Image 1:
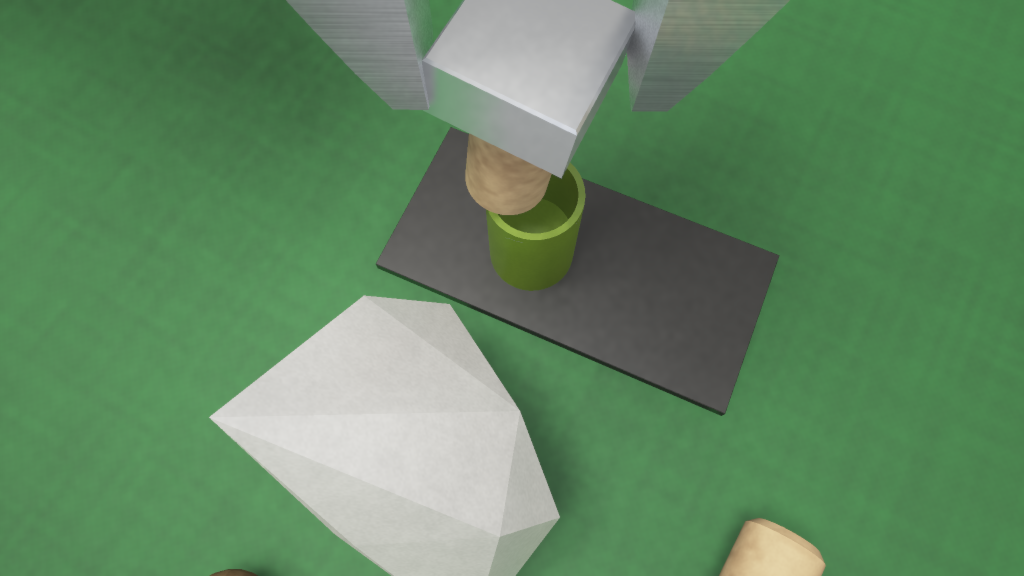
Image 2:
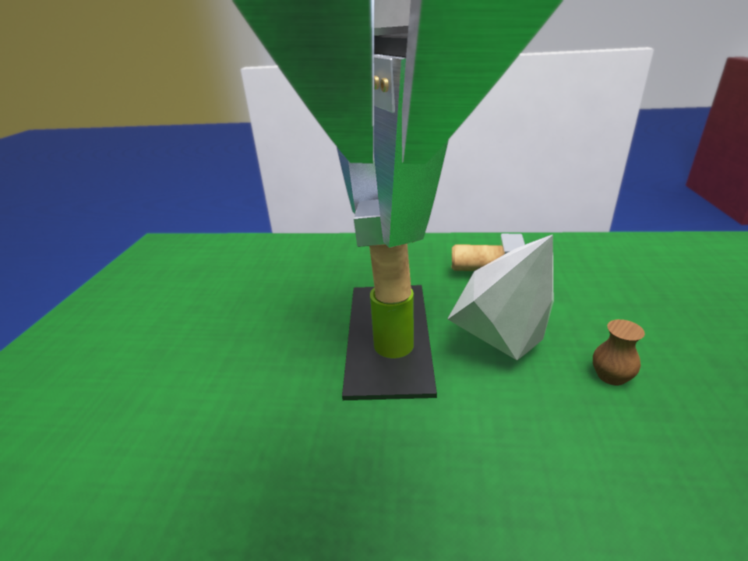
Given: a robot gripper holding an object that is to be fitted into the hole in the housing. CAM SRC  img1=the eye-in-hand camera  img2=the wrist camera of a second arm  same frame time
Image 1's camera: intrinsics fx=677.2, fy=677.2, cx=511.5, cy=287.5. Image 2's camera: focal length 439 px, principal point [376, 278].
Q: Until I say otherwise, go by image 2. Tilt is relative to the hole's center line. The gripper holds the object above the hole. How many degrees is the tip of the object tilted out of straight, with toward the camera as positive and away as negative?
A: +6°
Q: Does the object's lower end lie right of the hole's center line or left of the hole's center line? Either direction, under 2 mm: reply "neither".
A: neither
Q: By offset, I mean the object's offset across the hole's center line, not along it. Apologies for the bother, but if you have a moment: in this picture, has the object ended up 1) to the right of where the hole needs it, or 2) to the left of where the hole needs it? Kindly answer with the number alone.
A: 1
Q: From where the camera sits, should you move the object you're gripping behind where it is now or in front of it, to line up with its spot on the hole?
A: Behind
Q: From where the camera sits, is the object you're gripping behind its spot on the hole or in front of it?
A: In front
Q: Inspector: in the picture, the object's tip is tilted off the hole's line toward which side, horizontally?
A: Right
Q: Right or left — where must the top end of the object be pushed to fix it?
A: It must be pushed to the right.
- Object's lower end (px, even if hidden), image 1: [505, 181]
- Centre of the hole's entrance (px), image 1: [534, 193]
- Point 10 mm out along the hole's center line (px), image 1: [536, 173]
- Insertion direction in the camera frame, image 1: [0.01, 0.32, 0.95]
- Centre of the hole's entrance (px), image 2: [391, 293]
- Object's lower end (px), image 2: [393, 297]
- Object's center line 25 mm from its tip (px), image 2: [389, 254]
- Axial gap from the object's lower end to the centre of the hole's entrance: 2.4 mm
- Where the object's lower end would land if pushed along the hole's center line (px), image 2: [393, 300]
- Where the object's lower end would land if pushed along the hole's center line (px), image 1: [505, 186]
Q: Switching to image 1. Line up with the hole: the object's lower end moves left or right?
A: Right
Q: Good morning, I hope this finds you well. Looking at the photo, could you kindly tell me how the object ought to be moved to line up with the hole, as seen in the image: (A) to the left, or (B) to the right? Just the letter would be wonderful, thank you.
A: B
